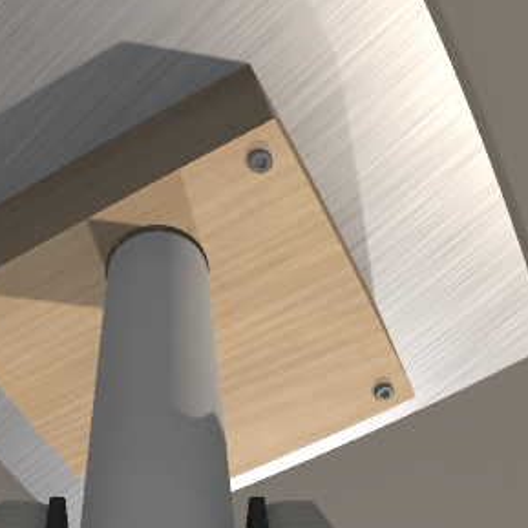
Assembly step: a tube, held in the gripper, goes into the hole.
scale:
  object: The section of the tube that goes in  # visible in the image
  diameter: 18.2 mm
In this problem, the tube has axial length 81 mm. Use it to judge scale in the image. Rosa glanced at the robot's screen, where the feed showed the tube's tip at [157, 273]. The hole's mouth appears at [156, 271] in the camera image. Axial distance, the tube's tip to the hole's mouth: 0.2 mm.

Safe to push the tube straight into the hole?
Yes. It's lined up and straight, so guide it straight in.
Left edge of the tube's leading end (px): [113, 273]
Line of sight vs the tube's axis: 30°
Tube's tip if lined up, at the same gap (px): [156, 271]
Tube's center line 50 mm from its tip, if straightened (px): [158, 466]
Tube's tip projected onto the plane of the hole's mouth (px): [157, 272]
